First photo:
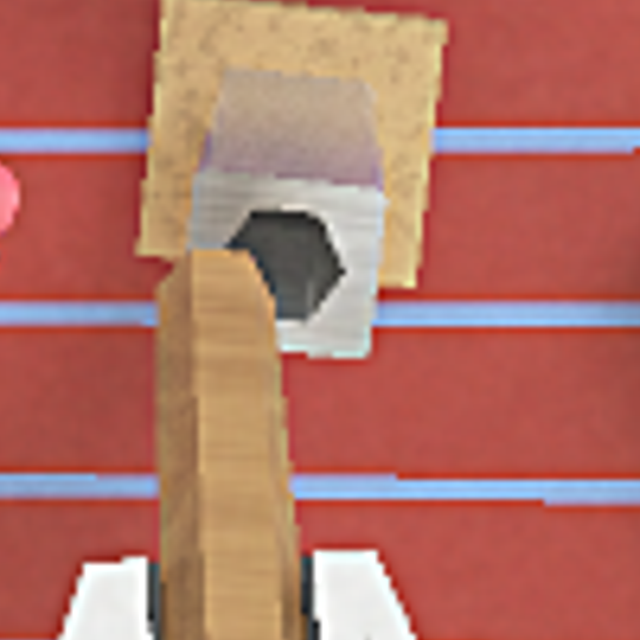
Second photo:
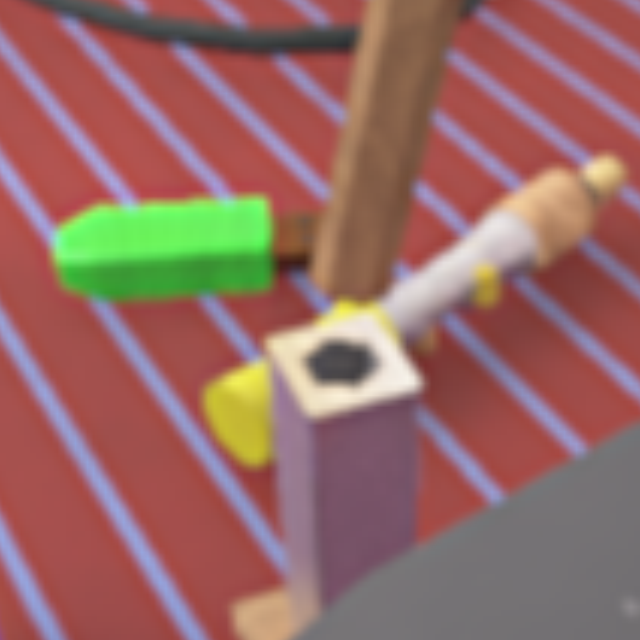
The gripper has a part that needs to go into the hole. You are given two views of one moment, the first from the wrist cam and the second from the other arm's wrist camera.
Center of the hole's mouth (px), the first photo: (281, 264)
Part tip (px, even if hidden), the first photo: (214, 291)
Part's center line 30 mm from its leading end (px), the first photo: (231, 587)
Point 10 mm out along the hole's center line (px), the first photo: (279, 301)
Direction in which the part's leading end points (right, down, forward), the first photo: [0.03, -0.39, 0.92]
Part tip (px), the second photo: (349, 291)
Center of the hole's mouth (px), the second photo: (342, 362)
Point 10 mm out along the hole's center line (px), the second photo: (339, 281)
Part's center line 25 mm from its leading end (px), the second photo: (410, 21)
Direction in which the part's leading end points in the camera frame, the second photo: [-0.22, 0.81, 0.55]
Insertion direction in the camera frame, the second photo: [0.00, 0.69, 0.72]
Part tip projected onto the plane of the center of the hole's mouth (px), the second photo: (352, 388)
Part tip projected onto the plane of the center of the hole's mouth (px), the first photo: (221, 248)
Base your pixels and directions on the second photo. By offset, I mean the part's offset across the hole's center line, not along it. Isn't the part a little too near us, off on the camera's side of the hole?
Yes
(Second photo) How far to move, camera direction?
4.2 mm away from the camera.
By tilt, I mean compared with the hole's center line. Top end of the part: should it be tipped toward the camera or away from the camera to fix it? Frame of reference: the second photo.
toward
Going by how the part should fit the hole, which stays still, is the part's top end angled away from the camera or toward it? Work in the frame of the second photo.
The top end is angled 12 degrees away from the camera.
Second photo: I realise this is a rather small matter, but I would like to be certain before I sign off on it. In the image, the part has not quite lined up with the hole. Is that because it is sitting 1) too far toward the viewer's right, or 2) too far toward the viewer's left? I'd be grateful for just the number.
1
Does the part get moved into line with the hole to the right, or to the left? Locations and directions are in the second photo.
left
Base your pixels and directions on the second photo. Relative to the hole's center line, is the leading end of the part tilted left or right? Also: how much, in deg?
Left, 14°
